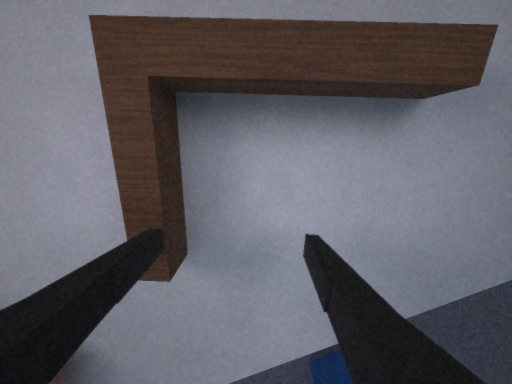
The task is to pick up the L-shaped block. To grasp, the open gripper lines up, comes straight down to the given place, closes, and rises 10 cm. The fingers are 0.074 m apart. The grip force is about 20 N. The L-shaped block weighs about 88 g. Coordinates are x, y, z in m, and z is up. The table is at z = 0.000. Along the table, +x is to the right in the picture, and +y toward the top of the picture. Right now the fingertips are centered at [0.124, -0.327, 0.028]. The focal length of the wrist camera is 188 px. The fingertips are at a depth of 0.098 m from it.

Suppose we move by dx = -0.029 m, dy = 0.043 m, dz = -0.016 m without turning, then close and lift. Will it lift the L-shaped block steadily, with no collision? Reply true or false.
true

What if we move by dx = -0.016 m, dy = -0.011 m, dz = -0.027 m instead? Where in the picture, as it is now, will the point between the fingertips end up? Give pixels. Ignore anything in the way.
[216, 234]

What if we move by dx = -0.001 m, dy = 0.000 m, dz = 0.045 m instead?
[209, 321]

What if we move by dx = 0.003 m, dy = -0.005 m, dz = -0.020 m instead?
[242, 233]
